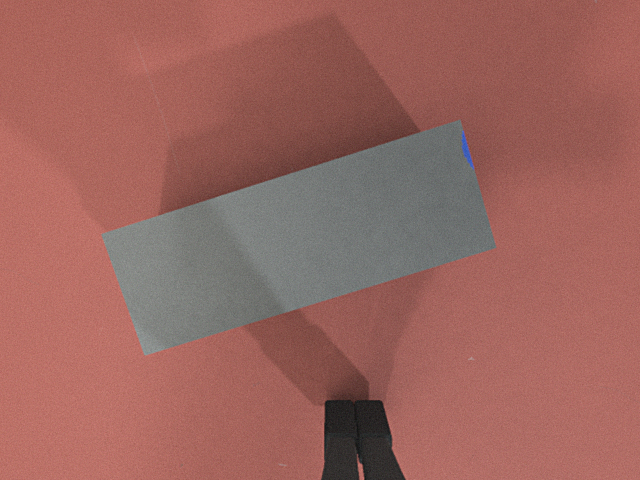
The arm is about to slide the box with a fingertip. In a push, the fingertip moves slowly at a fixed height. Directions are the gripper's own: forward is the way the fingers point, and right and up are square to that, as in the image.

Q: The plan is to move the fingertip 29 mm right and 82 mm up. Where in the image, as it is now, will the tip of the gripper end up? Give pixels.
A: (458, 126)

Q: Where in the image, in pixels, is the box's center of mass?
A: (302, 234)

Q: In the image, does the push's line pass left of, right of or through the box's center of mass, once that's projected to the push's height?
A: Right of it

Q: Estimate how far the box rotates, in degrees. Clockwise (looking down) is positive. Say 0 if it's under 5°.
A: -32
